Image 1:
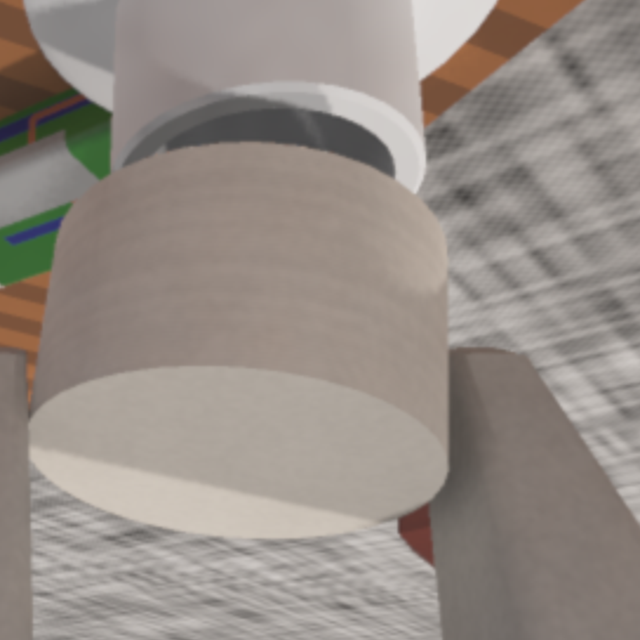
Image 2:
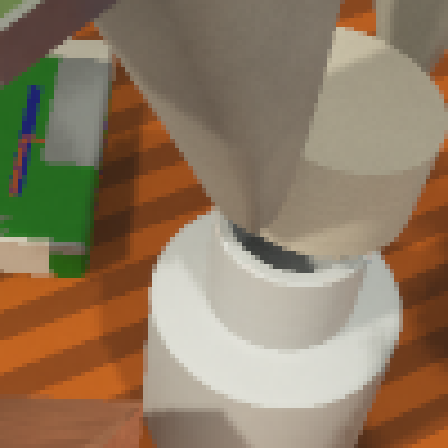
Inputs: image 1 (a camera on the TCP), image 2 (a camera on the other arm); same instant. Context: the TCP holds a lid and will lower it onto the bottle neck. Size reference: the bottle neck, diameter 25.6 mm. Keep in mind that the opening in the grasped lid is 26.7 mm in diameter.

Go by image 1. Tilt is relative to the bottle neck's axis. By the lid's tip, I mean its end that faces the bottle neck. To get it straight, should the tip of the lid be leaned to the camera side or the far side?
Lean it 3° to the camera side.

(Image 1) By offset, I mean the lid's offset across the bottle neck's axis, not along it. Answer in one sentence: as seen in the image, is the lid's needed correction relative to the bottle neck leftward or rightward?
Its needed correction is rightward.

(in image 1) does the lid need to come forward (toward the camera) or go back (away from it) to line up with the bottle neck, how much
back, 1 mm

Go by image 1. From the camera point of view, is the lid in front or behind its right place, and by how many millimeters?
In front, 1 mm

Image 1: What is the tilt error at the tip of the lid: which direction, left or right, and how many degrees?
Right, 5°

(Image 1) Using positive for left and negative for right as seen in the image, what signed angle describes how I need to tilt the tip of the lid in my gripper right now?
5°

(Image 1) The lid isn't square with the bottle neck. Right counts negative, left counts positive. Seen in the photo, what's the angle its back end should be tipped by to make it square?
-5°
